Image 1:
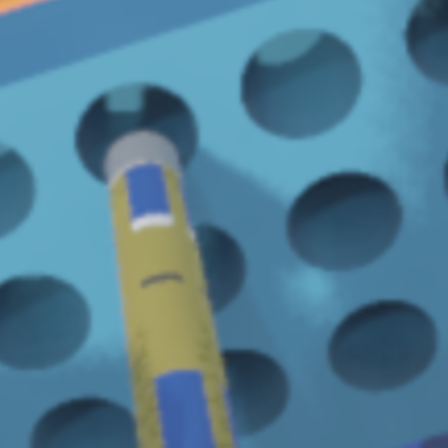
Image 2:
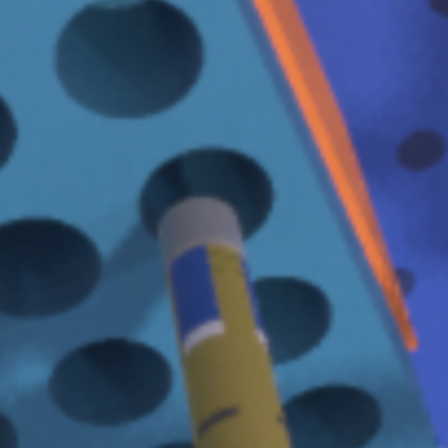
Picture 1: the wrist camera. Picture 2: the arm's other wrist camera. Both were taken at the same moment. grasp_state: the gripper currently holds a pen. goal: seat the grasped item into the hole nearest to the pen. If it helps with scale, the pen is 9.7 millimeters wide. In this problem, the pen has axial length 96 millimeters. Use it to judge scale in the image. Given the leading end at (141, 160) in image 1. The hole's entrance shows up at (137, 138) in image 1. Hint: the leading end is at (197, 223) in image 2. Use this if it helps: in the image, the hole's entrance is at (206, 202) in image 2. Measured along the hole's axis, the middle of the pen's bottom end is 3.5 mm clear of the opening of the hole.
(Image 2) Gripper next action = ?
It's lined up and straight, so guide it straight in.
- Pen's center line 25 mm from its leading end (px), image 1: (158, 260)
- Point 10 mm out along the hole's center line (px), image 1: (143, 174)
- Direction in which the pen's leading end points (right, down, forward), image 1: [-0.12, -0.42, 0.90]
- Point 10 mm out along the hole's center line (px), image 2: (217, 254)
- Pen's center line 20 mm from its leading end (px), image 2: (220, 336)
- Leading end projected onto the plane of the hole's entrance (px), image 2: (193, 205)
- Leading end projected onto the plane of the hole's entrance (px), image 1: (139, 148)
